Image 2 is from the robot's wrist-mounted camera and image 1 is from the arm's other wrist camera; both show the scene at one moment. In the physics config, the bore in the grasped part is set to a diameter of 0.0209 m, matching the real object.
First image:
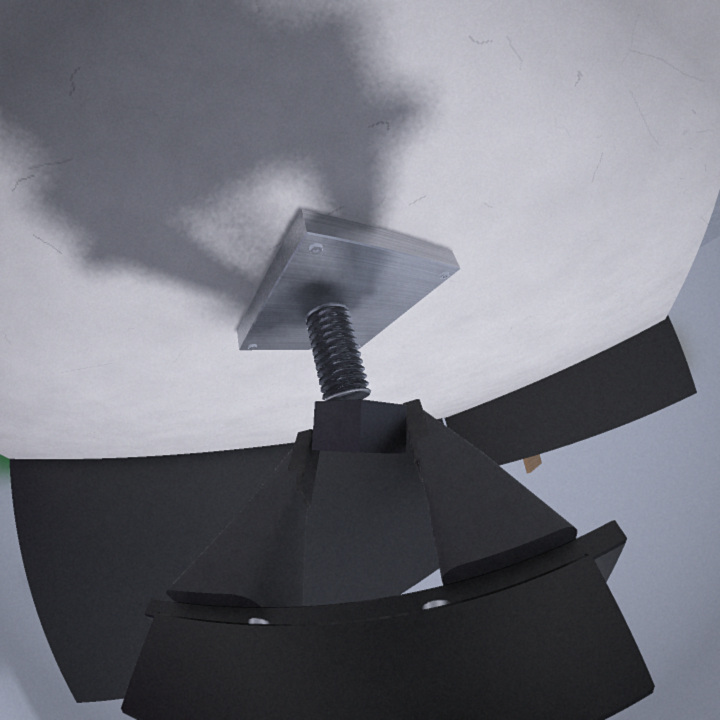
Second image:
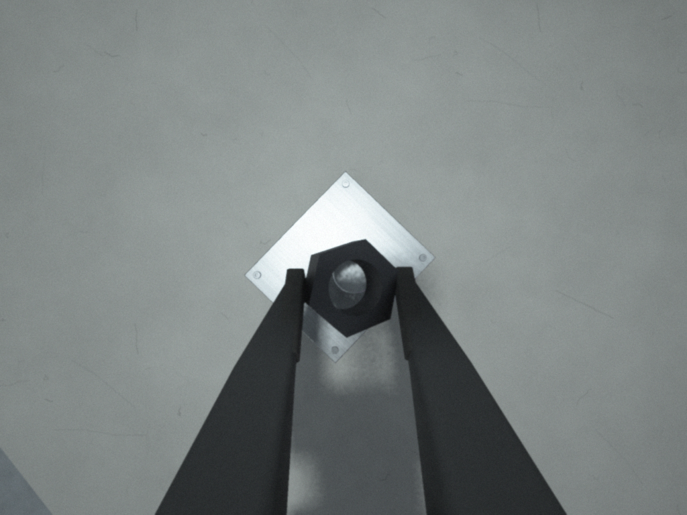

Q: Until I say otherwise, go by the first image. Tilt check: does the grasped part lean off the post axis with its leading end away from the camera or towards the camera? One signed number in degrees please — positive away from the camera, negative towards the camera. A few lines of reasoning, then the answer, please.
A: If it were straight, the grasped part would be seen about 80° from end-on
It's seen about 82° from end-on
Its rear end leans 82 - 80 = 2° away from the camera, so its leading end points towards the camera
Final answer: -2
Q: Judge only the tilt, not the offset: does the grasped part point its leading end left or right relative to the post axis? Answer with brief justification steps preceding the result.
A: Leading end at [360, 406]
10 mm back along its center line: [359, 433]
If it were straight, that would be at [367, 432]
The difference has a component of 7.7 px left
At about 2.72 px/mm, that's 7.7 / 2.72 = 2.8 mm
Its rear end leans asin(2.8 / 10) = 16° that way, so its leading end points right
Final answer: right
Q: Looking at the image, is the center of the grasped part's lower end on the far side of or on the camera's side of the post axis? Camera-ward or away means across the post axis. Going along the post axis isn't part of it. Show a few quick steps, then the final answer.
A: Leading end at [360, 406], post at [347, 399]
Gap along the axis ≈ 5.0 mm
Pushed straight on, it lands at [357, 394]
Its miss has a component of 3.2 px towards the camera
Scale that way ≈ 0.54 px/mm
Offset = 3.2 / 0.54 = 5.9 mm
Final answer: camera's side
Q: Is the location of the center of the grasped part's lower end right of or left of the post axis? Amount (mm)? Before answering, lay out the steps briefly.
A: Leading end at [360, 406], post at [347, 399]
Gap along the axis ≈ 5.0 mm
Pushed straight on, it lands at [357, 394]
Its miss has a component of 10.5 px right
Scale that way ≈ 2.6 px/mm
Offset = 10.5 / 2.6 = 4.0 mm
Final answer: 4.0 mm right
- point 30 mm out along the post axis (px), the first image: [366, 474]
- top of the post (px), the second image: [354, 271]
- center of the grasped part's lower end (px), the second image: [343, 284]
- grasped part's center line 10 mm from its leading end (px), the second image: [350, 286]
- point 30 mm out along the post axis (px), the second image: [357, 274]
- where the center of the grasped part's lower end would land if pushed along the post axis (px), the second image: [342, 283]
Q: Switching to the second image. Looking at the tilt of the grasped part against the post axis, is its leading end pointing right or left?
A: left
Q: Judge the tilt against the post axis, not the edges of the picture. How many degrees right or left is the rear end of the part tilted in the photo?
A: 17° right.
